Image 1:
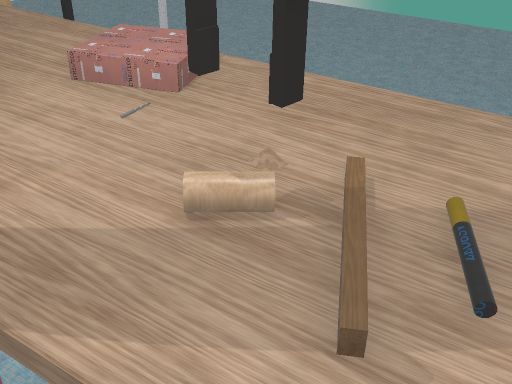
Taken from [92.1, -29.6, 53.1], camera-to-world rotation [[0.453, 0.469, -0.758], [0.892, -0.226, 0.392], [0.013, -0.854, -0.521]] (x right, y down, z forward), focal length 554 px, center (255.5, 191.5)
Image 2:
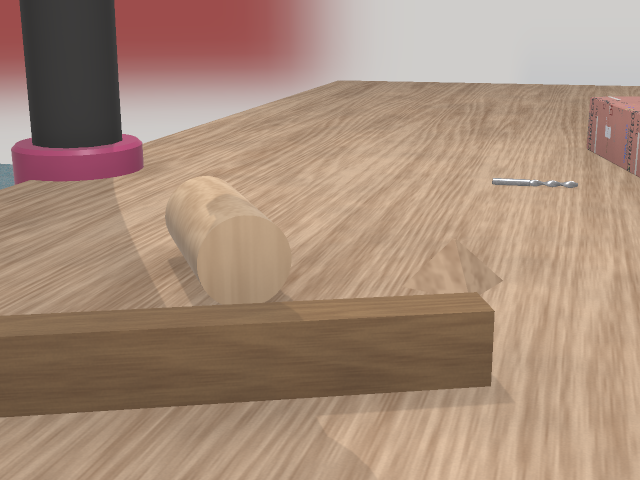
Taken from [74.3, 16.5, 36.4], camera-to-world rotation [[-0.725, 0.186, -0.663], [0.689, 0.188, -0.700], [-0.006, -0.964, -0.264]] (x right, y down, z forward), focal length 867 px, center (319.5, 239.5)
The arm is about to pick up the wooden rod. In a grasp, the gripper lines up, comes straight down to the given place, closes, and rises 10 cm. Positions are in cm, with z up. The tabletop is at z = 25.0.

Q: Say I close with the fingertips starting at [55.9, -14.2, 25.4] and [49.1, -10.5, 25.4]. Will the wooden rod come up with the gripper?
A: Yes
